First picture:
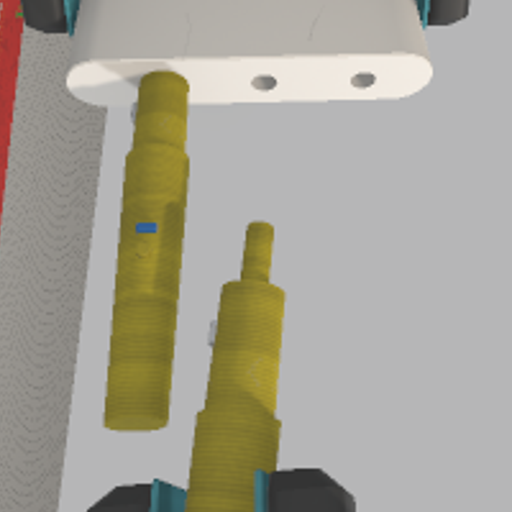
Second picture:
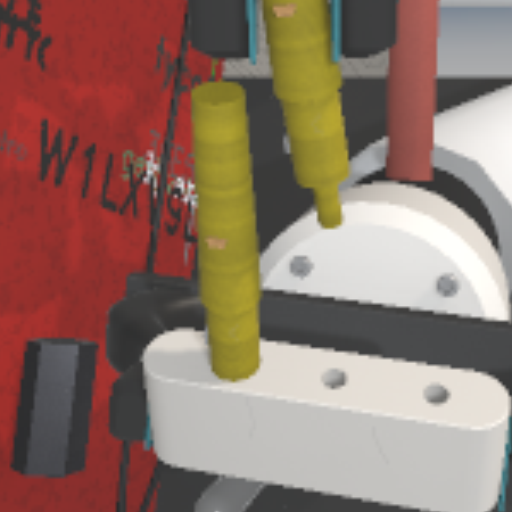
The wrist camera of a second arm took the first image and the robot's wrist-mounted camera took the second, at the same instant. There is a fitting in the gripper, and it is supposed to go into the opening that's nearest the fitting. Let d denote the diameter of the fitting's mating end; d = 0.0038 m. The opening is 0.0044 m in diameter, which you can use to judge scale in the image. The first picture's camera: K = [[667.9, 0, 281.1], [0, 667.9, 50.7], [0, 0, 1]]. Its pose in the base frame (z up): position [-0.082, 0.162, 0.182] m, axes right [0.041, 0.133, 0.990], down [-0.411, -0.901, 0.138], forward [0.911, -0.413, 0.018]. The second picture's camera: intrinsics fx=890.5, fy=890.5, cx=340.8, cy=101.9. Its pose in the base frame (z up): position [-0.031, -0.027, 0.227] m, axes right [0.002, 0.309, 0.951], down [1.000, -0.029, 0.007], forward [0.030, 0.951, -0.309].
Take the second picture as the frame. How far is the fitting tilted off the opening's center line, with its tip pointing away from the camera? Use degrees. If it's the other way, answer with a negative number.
0

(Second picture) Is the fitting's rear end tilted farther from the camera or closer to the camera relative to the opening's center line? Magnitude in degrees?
0°

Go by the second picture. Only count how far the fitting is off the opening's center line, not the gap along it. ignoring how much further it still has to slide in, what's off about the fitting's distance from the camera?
it's too far

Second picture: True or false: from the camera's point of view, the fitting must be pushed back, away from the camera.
False

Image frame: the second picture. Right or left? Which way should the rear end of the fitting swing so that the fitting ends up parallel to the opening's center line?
Right
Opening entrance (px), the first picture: x=264, y=82
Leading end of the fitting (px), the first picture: x=260, y=227
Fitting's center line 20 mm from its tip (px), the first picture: x=242, y=385
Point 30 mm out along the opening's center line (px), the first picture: x=270, y=252
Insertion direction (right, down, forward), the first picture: [-0.05, -0.76, 0.65]
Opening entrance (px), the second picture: x=333, y=378
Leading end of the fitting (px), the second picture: x=330, y=222
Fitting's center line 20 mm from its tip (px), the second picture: x=311, y=107
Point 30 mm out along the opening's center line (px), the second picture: x=334, y=227
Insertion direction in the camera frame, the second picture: [0.00, 0.89, 0.46]
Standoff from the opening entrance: 28 mm
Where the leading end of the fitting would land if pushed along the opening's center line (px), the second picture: x=331, y=360
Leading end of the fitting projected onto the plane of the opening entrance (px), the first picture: x=256, y=68
